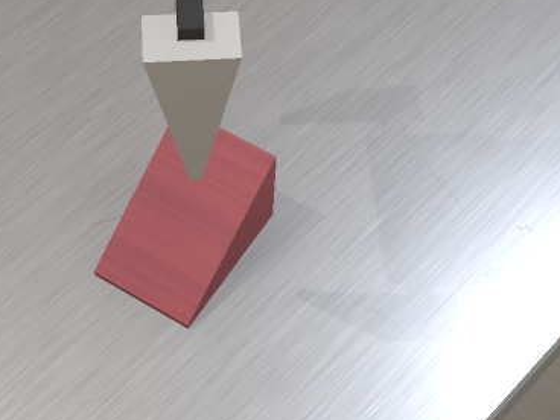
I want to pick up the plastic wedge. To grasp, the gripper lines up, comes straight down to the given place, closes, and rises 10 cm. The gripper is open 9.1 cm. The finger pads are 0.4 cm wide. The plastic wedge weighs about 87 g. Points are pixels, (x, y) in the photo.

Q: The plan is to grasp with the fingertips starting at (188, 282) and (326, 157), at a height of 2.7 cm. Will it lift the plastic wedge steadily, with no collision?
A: No
